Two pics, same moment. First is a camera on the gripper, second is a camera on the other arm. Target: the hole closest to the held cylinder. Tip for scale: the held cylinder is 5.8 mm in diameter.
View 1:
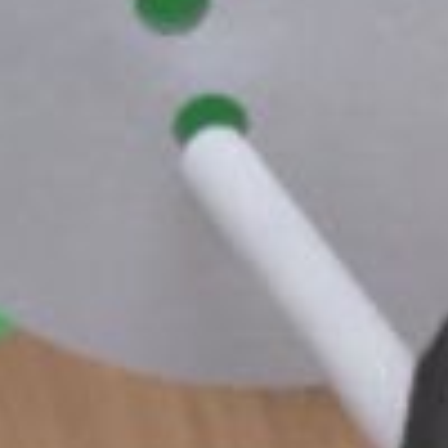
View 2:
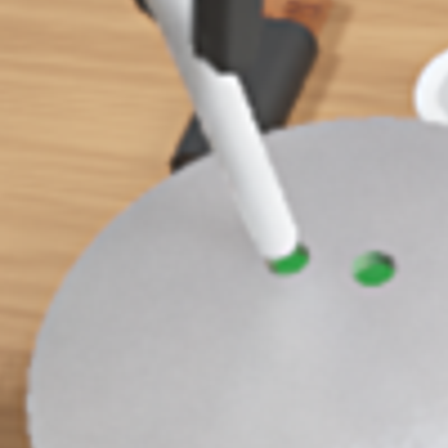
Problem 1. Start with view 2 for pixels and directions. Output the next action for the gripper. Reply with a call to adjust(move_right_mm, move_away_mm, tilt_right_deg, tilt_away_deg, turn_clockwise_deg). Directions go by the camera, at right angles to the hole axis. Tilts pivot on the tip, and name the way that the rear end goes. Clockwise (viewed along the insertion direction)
adjust(0.9, -0.9, 4, 11, 0)
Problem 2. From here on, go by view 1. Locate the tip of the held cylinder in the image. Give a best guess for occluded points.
[213, 156]
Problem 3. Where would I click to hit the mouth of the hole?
[210, 126]
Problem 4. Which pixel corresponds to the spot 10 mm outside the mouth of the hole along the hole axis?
[221, 183]
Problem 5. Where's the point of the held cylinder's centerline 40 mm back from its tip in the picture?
[376, 378]
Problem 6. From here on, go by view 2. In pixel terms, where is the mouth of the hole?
[287, 258]
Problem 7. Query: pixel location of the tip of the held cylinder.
[276, 240]
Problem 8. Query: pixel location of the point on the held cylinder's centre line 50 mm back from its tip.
[183, 18]
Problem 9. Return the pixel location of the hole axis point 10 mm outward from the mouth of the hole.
[275, 210]
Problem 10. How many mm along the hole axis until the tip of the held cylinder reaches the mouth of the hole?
3.1 mm
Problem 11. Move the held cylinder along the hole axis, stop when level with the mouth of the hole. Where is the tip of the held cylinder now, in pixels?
[280, 255]
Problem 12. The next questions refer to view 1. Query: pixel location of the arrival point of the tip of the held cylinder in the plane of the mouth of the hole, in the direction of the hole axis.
[210, 139]
